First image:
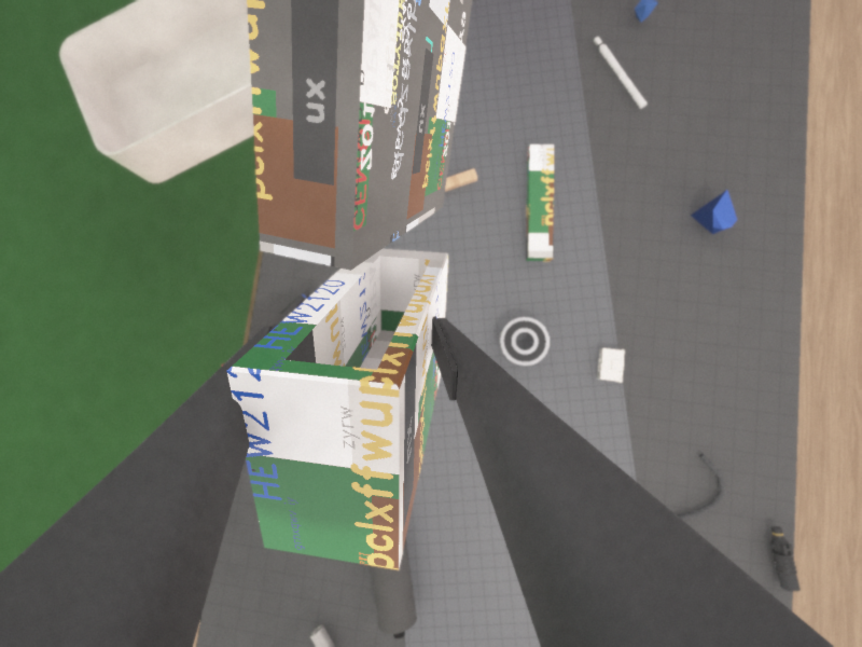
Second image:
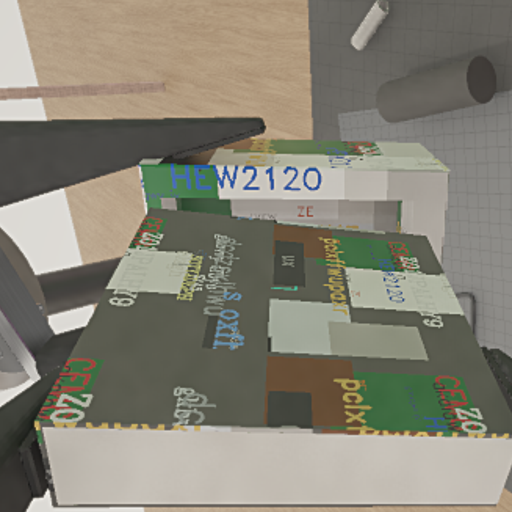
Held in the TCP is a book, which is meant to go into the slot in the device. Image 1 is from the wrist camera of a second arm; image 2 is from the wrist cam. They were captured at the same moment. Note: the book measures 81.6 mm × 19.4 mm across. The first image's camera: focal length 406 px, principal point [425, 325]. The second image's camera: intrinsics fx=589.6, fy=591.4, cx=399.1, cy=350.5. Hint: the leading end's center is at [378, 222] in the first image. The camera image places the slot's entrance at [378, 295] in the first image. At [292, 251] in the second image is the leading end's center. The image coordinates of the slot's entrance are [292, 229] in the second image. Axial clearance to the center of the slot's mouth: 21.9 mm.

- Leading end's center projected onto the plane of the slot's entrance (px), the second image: [292, 230]
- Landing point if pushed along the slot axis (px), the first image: [380, 295]
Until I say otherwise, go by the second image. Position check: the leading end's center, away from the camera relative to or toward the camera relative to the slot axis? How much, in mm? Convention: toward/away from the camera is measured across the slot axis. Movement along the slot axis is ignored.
0.5 mm away
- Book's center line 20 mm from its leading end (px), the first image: [384, 145]
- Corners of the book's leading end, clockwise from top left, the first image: [260, 251], [392, 198], [442, 207], [351, 270]
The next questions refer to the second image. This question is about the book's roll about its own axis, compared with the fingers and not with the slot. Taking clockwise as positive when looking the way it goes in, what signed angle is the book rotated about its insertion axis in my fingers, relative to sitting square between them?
6°
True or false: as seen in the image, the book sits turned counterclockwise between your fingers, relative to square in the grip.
False
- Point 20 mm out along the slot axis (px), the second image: [292, 248]
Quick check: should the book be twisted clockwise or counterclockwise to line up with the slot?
counterclockwise
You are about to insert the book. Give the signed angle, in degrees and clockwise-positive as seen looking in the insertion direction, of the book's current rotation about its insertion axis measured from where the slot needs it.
+6°
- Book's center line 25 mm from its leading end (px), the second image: [293, 290]
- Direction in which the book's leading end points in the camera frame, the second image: [-0.15, -0.55, 0.82]
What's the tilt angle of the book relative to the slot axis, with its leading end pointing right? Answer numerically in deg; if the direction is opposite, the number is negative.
0
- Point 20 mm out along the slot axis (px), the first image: [377, 229]
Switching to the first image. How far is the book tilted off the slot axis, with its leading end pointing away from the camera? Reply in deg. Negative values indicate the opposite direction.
1
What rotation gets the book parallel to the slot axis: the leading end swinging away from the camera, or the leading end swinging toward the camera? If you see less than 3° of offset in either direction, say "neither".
neither
